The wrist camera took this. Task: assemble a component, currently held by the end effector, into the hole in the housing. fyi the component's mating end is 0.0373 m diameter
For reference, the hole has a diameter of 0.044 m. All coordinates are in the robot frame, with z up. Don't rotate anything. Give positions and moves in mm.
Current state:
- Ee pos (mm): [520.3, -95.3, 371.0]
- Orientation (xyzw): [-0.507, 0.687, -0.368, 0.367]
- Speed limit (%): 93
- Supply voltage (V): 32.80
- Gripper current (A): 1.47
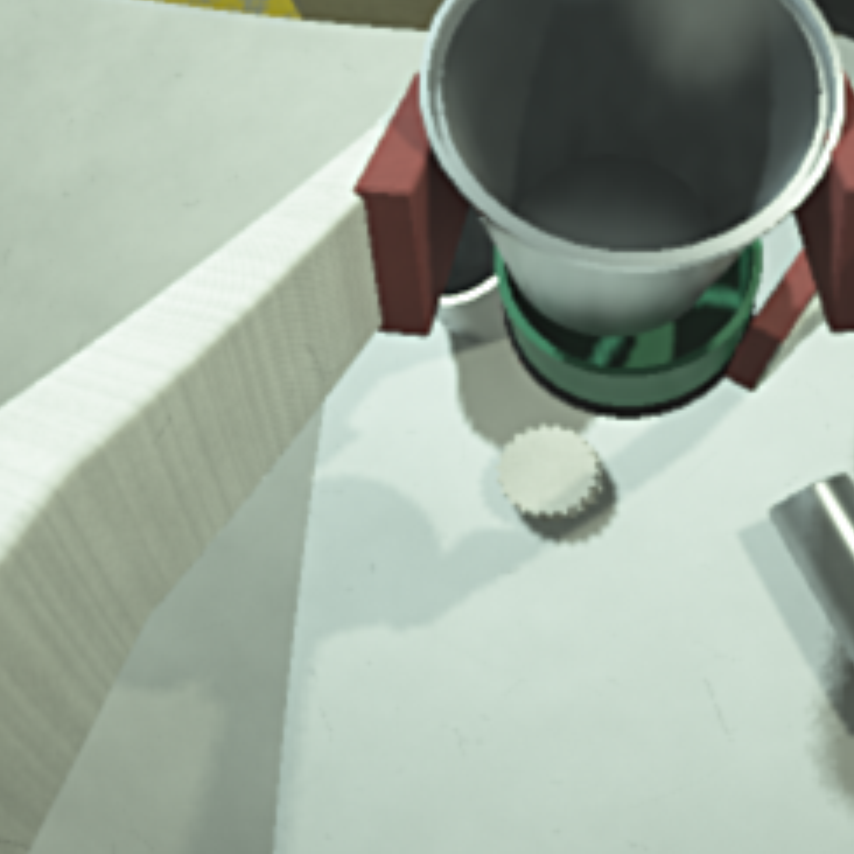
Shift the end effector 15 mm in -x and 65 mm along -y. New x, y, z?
[505.3, -160.3, 371.0]
